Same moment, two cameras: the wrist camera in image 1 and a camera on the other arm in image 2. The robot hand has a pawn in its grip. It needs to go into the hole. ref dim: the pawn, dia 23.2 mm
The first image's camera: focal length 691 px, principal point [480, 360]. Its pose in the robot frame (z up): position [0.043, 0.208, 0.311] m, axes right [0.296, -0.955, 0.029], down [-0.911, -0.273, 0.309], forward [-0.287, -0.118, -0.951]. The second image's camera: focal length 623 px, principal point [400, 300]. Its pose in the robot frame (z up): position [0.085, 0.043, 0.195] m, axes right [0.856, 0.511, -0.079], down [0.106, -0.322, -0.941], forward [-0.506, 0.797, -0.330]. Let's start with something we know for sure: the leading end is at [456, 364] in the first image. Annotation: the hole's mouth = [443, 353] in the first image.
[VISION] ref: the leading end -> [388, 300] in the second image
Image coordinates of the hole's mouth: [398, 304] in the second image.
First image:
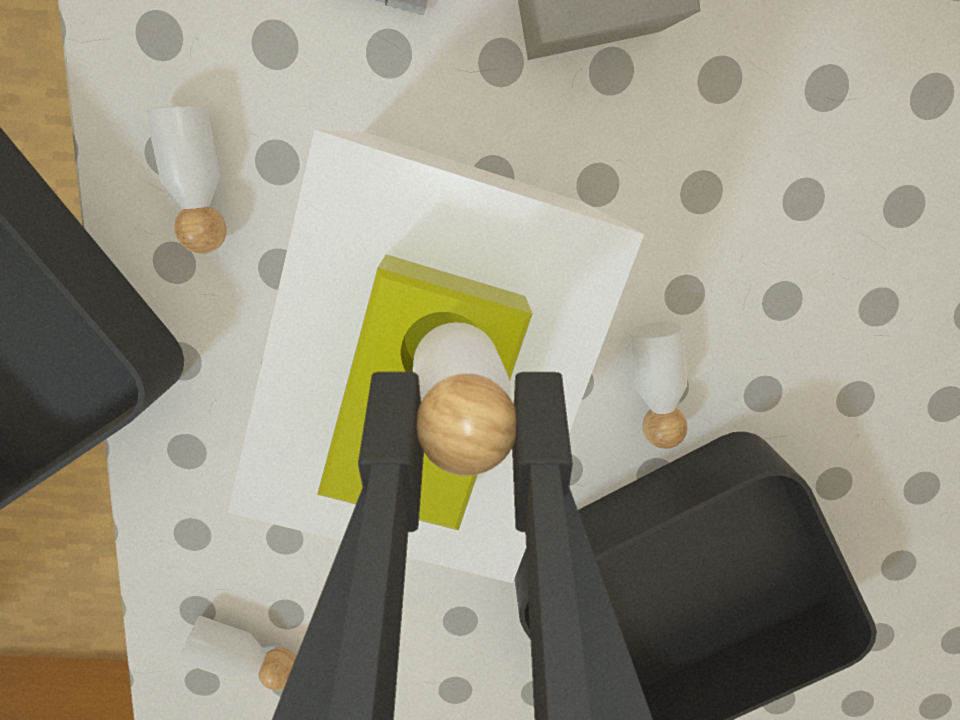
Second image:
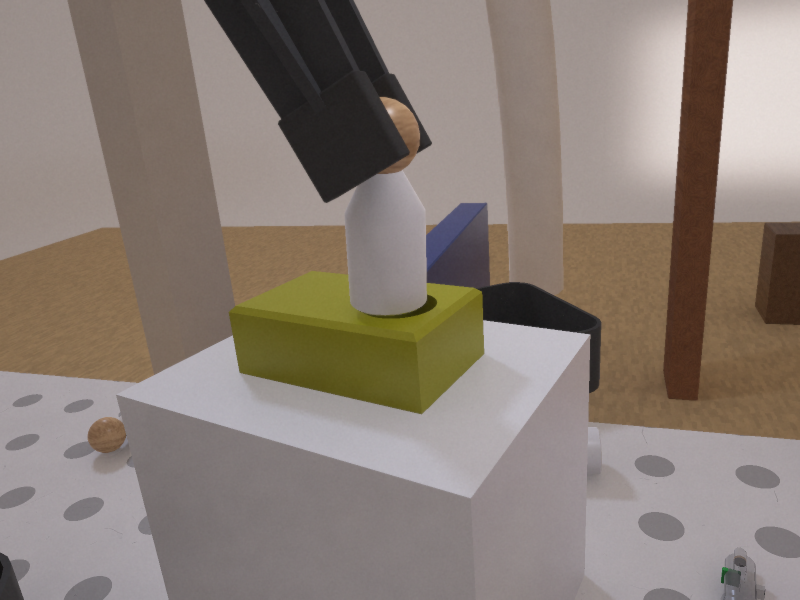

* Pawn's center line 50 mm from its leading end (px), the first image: [467, 426]
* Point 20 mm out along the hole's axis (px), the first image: [442, 377]
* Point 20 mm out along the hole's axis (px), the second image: [393, 241]
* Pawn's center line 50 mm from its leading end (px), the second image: [381, 131]
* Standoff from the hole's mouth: 2.5 mm
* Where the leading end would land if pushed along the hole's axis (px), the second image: [389, 308]
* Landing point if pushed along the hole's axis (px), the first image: [456, 361]
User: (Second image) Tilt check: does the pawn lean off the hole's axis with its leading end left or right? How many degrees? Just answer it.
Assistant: Left, 3 deg
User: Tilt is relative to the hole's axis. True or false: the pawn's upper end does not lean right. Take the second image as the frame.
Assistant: false
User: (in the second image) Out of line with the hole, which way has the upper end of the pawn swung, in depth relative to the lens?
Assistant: Toward the lens
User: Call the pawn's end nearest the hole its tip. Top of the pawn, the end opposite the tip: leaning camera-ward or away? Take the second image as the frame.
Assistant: Camera-ward
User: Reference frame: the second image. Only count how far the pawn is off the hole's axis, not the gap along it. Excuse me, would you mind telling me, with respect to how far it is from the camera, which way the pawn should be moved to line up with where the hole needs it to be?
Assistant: Farther from the camera
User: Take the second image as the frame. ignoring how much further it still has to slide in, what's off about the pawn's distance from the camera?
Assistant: it's too close
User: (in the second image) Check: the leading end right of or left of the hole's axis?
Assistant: Left
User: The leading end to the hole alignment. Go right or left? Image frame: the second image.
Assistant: Right
